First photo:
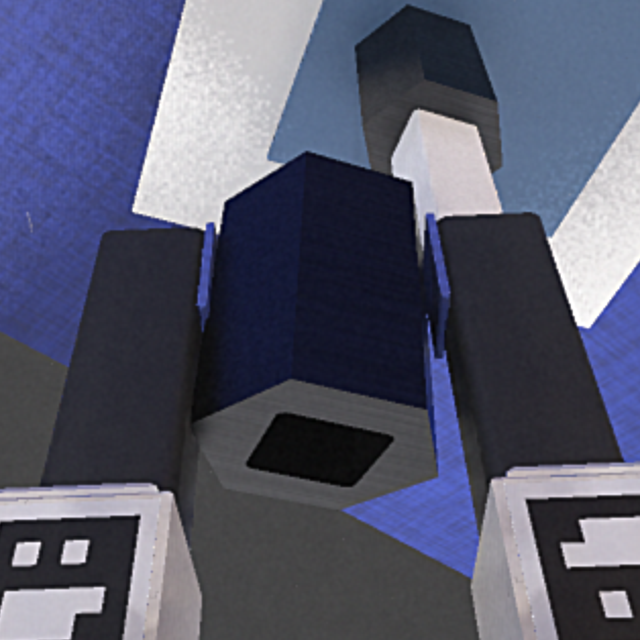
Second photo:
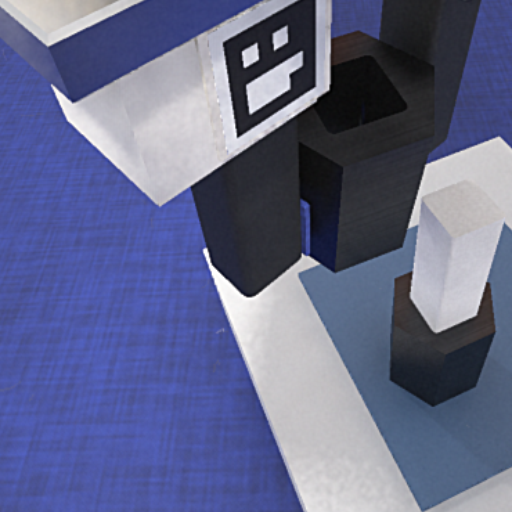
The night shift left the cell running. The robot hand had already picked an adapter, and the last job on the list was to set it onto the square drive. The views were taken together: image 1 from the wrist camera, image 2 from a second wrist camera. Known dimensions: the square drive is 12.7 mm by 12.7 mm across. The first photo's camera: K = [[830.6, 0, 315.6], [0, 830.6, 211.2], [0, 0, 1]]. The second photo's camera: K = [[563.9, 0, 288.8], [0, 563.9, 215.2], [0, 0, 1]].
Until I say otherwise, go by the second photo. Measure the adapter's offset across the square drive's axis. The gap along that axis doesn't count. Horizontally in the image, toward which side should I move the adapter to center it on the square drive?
The right.
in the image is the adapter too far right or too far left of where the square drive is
too far left
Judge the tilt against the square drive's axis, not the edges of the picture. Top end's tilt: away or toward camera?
toward
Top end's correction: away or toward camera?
away
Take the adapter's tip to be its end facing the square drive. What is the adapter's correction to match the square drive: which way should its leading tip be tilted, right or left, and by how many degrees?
Right, 5 degrees
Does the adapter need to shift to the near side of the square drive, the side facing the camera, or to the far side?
far
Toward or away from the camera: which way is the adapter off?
Toward the camera
